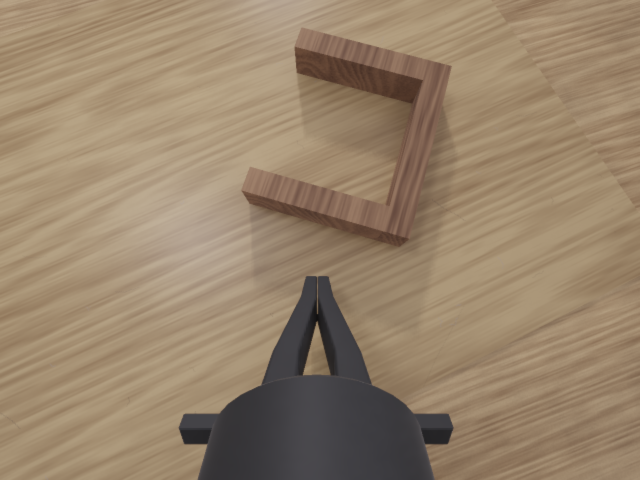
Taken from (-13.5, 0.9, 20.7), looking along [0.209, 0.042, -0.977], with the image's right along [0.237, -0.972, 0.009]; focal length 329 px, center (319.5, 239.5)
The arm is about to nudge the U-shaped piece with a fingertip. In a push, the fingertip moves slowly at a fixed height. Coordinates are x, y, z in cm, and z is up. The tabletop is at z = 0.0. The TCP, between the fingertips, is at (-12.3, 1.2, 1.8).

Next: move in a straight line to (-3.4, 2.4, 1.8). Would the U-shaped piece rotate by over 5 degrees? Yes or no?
Yes

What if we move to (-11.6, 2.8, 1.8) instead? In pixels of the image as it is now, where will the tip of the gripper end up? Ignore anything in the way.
(292, 270)

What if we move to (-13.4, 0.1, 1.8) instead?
(332, 314)
